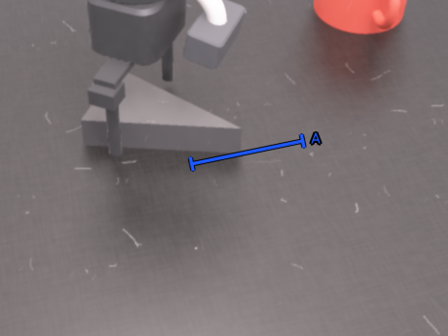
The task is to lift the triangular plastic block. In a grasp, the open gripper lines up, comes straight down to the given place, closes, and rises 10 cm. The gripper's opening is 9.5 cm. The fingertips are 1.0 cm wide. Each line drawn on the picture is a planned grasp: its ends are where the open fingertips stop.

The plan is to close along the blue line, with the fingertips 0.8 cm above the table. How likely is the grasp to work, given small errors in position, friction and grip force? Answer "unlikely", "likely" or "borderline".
unlikely
